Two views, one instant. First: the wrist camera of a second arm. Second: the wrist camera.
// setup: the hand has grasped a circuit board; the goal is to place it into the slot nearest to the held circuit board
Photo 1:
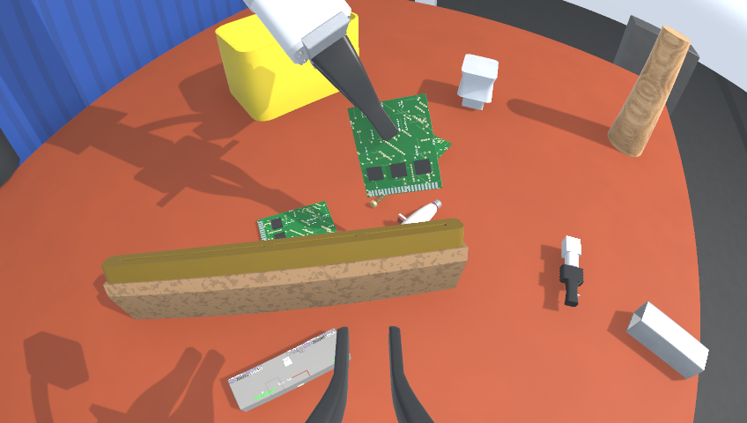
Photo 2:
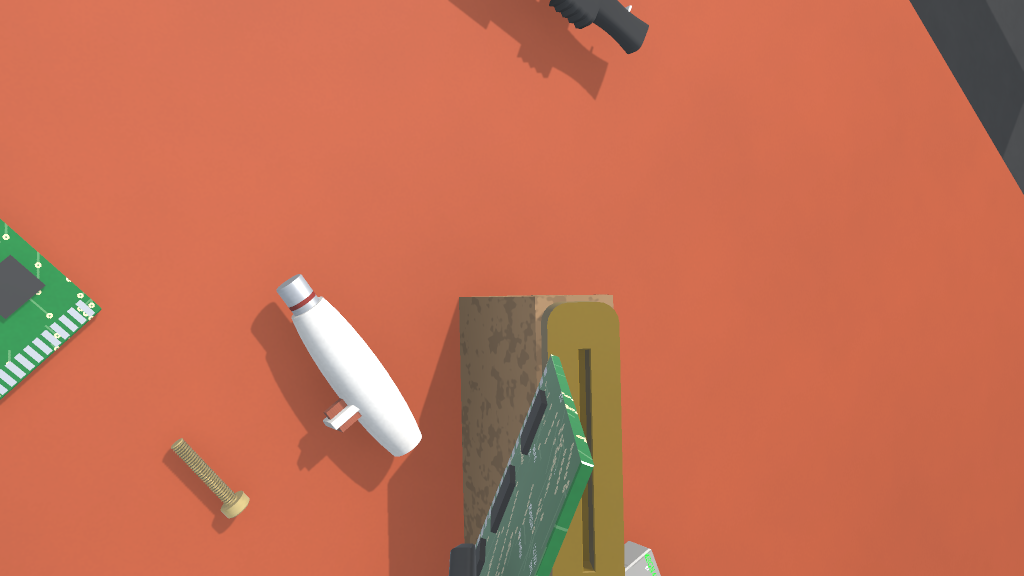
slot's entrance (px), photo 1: (406, 229)
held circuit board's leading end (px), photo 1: (404, 192)
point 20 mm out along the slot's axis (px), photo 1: (405, 195)
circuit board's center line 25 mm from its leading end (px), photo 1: (395, 150)
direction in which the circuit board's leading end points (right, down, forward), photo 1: [0.21, 0.92, 0.32]
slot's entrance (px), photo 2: (586, 460)
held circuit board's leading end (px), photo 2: (510, 467)
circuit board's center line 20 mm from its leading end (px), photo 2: (511, 513)
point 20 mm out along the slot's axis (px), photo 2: (605, 485)
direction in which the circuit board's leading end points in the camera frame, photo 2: [-0.01, -0.13, 0.99]
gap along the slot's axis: 16 mm
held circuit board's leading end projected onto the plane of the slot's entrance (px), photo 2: (505, 449)
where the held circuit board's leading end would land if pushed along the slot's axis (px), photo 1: (405, 217)
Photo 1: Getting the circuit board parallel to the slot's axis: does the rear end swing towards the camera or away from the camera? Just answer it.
towards
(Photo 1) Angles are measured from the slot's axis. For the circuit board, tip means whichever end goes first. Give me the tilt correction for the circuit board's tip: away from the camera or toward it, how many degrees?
Away from the camera, 2°
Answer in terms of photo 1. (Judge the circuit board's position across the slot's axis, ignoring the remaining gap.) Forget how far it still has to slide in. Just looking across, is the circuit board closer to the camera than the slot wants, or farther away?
farther away
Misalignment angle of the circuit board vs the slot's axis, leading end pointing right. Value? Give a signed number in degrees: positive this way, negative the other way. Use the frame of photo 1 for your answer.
8
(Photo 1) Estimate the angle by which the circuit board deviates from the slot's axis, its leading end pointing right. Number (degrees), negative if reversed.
8
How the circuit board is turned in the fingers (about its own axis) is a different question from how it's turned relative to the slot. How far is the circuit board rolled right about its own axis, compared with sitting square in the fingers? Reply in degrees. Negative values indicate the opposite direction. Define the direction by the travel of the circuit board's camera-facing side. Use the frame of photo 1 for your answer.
-22
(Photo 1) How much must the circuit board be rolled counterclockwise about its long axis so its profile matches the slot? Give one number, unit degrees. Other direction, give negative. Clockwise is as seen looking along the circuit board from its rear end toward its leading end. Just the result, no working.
22
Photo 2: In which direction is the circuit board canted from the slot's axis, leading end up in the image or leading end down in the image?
up
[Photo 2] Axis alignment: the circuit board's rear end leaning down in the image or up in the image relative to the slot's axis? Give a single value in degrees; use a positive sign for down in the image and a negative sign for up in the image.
8
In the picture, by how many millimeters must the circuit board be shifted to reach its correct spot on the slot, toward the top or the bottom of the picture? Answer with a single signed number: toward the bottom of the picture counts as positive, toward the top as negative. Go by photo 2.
+3 mm
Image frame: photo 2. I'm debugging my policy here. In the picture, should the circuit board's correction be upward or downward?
Downward
